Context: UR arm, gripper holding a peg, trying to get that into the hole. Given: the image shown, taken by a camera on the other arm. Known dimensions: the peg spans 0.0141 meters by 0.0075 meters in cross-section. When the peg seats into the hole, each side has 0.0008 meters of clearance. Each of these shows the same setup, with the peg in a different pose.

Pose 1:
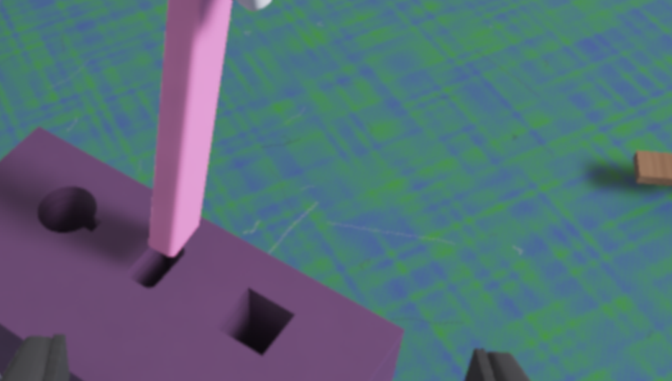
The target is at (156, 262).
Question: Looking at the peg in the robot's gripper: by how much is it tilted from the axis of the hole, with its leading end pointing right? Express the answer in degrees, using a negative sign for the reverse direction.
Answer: -10
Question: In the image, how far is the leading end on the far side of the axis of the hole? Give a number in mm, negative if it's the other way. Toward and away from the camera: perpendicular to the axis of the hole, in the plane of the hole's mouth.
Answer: +0.1
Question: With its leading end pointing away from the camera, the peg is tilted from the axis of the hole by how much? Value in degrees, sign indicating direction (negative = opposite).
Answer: -1
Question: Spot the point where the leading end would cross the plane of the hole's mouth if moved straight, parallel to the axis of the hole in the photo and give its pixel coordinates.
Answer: (177, 258)
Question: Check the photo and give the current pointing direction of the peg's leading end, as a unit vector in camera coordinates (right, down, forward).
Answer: [-0.13, 0.60, 0.79]
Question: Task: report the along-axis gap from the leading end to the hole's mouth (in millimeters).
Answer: 9.8 mm

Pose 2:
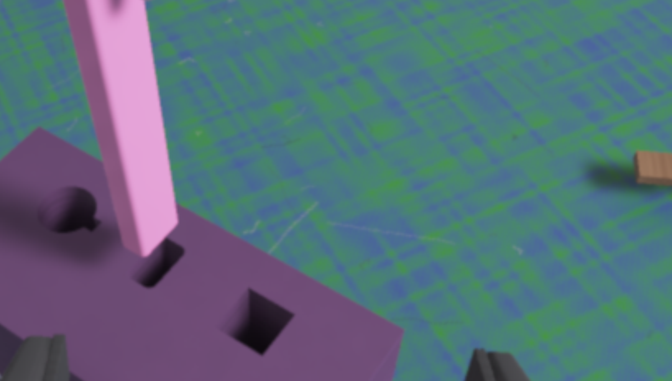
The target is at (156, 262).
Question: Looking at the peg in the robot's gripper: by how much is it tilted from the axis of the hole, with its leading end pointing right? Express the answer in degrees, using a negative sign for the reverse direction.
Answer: 0
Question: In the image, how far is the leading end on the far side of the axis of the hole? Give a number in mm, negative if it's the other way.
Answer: 0.0
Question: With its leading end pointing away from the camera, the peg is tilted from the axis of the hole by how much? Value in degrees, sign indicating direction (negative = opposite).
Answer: 0
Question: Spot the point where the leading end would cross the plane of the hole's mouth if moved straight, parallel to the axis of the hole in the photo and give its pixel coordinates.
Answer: (156, 262)
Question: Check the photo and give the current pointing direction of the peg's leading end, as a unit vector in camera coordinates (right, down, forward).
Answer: [0.04, 0.57, 0.82]
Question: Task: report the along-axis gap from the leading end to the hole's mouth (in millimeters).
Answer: 12.0 mm

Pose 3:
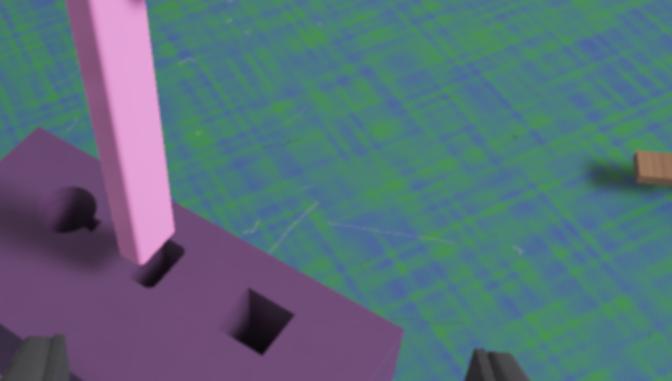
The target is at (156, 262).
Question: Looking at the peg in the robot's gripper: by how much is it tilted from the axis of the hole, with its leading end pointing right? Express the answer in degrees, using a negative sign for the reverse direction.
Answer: -1
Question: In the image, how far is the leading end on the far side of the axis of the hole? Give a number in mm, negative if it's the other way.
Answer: -1.1
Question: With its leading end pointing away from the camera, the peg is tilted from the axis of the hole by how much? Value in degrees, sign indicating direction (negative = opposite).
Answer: -1
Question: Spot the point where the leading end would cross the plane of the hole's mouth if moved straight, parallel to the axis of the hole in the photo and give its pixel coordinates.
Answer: (152, 266)
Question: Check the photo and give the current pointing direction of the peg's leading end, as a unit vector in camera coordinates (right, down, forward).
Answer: [0.03, 0.58, 0.81]
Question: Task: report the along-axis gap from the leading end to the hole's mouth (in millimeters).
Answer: 10.4 mm

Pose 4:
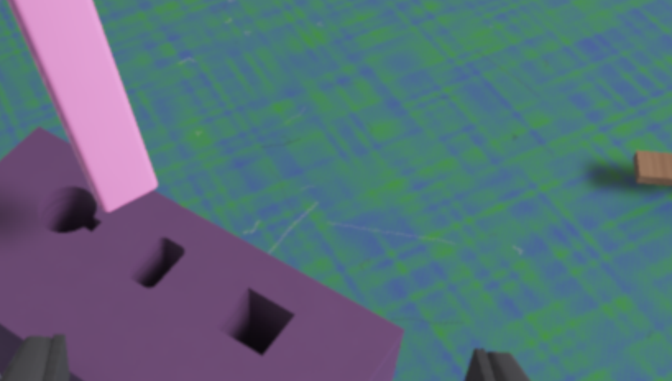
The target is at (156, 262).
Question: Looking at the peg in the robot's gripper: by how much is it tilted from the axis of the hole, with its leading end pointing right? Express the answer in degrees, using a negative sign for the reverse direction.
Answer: +7
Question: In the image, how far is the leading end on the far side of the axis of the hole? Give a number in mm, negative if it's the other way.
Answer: -0.1
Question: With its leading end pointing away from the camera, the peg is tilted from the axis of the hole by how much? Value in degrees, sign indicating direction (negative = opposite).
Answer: -7
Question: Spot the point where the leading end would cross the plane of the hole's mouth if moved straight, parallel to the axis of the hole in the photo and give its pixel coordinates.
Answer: (143, 265)
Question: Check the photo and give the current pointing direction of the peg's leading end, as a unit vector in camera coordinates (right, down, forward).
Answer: [0.19, 0.63, 0.75]
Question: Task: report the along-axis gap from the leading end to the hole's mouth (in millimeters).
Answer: 29.3 mm

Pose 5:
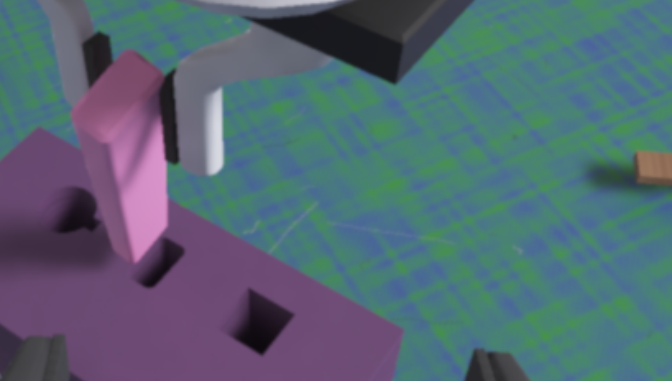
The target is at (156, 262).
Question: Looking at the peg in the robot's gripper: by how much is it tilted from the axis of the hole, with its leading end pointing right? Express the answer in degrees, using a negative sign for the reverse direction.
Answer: -1
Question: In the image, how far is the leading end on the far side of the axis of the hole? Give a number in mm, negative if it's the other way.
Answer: +1.9
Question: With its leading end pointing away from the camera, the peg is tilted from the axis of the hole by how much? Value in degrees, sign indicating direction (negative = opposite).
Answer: +25
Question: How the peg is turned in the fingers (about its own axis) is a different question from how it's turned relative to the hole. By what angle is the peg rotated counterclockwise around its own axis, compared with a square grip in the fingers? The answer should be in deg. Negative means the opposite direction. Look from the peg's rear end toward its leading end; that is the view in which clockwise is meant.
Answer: -5
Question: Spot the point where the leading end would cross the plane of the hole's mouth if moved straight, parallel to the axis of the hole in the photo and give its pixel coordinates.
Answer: (144, 258)
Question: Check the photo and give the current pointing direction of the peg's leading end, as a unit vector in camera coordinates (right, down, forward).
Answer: [-0.07, 0.18, 0.98]
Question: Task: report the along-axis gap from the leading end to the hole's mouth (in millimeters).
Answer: 9.9 mm

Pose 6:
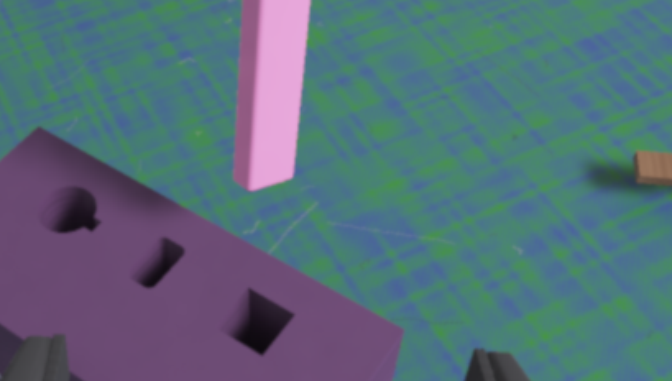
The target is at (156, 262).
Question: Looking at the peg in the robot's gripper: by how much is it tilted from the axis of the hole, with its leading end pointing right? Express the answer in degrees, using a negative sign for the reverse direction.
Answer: -7
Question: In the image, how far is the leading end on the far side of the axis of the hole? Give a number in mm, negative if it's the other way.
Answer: +6.7
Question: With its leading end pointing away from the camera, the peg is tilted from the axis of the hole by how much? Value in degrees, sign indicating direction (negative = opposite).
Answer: -19
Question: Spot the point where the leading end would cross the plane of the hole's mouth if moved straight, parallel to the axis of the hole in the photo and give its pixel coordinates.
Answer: (263, 230)
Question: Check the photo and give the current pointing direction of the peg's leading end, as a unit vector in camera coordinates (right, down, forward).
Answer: [-0.04, 0.81, 0.58]
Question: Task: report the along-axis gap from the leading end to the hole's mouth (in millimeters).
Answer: 20.3 mm

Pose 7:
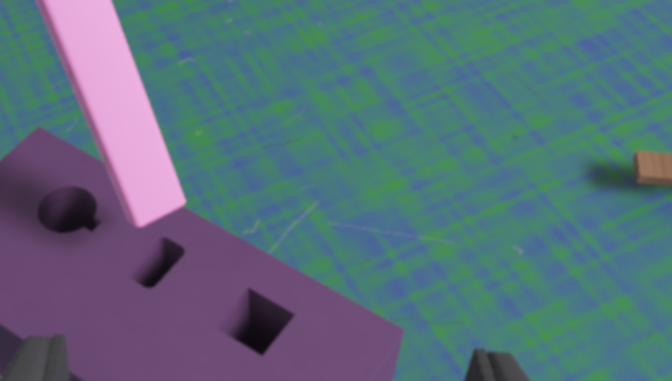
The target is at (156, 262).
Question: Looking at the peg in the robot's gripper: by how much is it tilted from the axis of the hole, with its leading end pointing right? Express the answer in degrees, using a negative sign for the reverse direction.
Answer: +10
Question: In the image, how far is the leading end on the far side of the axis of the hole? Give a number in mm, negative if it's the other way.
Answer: +2.0
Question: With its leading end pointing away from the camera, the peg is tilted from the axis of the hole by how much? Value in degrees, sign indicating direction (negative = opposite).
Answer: -25
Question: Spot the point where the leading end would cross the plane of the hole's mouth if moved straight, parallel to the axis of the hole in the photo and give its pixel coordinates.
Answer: (165, 254)
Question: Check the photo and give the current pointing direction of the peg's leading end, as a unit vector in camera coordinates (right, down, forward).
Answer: [0.29, 0.80, 0.52]
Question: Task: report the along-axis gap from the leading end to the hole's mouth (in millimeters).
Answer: 17.4 mm

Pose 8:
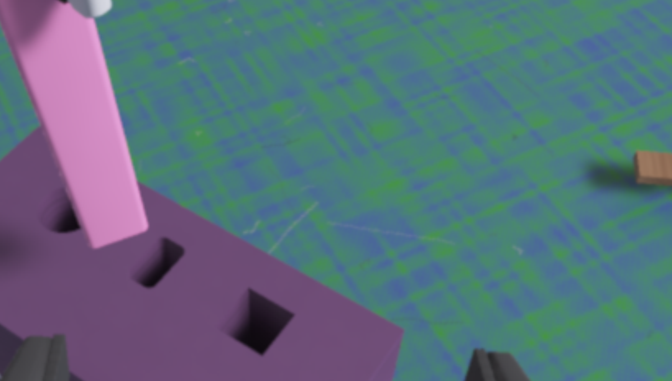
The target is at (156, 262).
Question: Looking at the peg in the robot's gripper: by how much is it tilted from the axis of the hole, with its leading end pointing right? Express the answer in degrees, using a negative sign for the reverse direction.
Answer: +2
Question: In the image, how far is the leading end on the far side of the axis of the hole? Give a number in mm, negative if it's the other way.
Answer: -7.9
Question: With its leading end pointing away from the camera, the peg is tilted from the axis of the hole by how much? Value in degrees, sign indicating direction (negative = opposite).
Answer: +7
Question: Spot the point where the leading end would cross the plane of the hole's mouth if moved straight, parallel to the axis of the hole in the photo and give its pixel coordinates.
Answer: (131, 293)
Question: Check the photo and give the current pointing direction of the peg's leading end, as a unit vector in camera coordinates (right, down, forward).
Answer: [0.05, 0.46, 0.89]
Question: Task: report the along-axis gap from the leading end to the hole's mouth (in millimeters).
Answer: 27.3 mm
